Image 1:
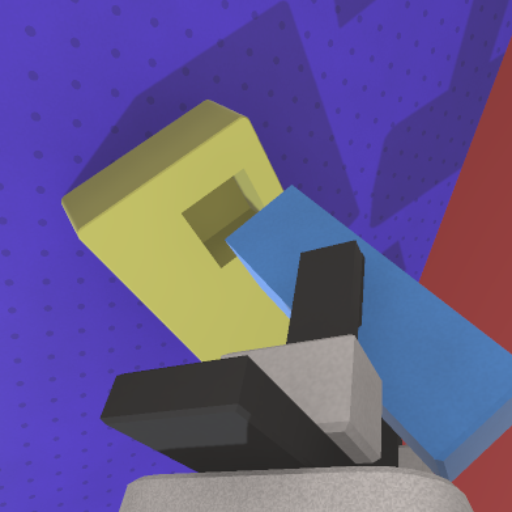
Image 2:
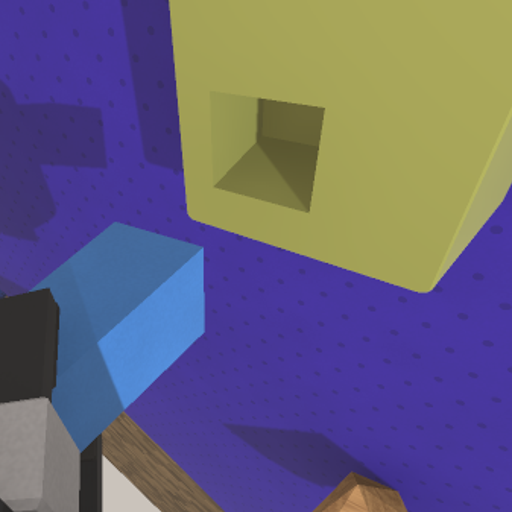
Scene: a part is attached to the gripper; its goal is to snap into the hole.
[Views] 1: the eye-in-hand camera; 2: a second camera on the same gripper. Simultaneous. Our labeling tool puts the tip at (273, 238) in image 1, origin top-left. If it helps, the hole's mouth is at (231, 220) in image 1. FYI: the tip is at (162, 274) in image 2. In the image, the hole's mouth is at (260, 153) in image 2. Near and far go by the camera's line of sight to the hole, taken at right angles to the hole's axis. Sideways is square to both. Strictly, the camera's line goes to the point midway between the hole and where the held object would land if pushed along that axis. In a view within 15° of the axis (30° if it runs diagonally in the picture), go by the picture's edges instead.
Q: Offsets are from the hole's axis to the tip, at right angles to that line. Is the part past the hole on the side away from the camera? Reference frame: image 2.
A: Yes

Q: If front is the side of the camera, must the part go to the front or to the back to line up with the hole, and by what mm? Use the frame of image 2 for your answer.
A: To the front, 7.3 mm.

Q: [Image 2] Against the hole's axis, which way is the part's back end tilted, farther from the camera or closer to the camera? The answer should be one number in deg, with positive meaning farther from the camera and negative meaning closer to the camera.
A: -7

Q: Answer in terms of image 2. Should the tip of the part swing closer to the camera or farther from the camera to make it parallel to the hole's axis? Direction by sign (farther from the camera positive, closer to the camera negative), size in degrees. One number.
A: -7

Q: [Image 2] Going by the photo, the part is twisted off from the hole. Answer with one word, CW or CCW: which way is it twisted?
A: CCW

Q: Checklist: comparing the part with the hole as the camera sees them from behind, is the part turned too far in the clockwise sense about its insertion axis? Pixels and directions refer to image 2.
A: No
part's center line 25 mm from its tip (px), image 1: (325, 286)
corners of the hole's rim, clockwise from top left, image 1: (181, 213), (243, 168), (275, 227), (221, 268)
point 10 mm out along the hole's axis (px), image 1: (244, 231)
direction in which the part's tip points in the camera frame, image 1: [-0.59, -0.61, 0.53]
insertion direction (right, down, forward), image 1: [-0.55, -0.53, 0.65]
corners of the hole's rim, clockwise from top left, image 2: (209, 90), (325, 107), (309, 213), (213, 187)
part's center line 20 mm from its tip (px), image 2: (104, 326)
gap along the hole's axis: 34.0 mm
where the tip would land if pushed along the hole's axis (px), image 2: (251, 179)
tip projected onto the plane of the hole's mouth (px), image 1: (225, 199)

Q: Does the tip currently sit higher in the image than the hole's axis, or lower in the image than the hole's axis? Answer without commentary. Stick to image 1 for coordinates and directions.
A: higher
